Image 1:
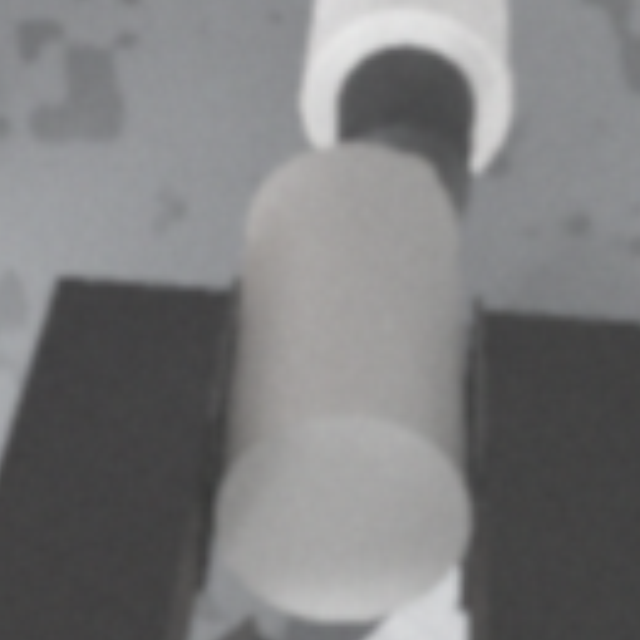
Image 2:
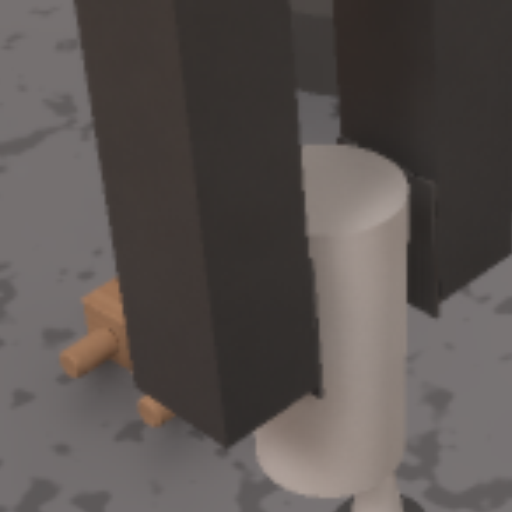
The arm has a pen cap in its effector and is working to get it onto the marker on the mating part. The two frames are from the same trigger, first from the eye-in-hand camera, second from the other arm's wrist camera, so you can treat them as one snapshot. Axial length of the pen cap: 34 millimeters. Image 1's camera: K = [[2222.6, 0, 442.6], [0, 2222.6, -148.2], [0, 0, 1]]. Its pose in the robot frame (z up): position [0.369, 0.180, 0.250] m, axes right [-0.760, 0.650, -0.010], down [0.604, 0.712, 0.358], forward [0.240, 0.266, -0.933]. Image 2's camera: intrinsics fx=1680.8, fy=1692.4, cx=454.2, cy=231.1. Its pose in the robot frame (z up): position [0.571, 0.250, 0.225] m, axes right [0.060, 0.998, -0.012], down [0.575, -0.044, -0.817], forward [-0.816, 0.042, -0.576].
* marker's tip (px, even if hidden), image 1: (398, 248)
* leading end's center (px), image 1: (352, 232)
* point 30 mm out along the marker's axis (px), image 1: (385, 483)
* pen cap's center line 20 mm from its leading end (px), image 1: (347, 388)
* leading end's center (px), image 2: (330, 447)
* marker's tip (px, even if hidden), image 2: (375, 463)
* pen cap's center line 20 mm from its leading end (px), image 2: (327, 301)
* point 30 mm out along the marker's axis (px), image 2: (363, 242)
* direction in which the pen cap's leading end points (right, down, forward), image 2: [-0.03, 0.82, 0.57]
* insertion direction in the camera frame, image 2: [0.01, 0.82, 0.58]
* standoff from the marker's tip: 3 mm
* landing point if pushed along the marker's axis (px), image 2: (332, 468)
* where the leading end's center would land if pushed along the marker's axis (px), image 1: (354, 211)

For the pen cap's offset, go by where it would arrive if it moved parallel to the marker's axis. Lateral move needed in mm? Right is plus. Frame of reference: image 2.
5 mm

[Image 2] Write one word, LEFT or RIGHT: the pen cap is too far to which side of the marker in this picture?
LEFT

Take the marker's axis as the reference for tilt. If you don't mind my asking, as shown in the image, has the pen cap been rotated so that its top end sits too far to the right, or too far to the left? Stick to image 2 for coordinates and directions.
Its top end sits 2.4° too far to the right.

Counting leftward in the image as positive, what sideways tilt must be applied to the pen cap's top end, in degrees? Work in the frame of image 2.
2.4°

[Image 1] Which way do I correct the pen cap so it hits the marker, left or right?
right
